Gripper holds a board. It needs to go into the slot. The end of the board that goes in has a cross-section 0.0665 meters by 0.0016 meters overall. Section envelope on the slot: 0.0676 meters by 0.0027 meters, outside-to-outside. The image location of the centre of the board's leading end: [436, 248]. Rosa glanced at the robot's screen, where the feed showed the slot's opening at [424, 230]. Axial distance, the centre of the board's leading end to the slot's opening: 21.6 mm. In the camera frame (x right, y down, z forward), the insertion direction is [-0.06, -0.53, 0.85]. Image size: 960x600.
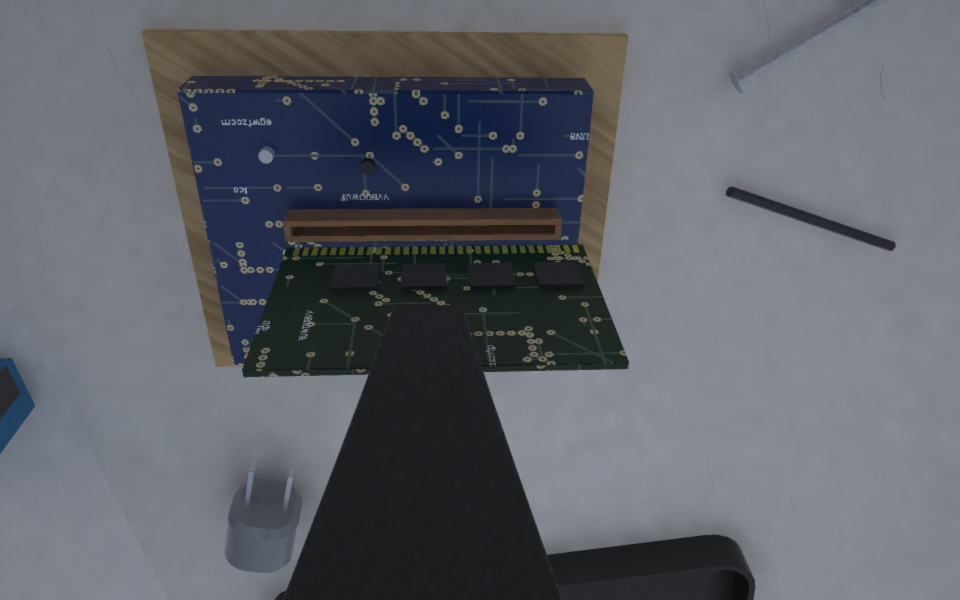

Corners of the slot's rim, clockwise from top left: [290, 226], [554, 224], [554, 234], [292, 236]
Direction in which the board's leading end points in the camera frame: [-0.06, -0.53, 0.84]
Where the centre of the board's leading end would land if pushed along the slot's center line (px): [436, 208]
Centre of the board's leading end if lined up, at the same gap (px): [423, 272]
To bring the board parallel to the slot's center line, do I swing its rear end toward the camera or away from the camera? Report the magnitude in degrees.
0°
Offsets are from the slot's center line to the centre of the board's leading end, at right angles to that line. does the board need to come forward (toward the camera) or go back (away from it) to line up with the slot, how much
back, 6.1 mm
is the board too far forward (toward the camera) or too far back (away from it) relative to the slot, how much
too far forward, 6.1 mm
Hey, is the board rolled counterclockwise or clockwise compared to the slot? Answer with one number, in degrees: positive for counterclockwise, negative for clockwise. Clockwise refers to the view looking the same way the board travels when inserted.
0
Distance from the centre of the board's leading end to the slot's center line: 0.0068 m
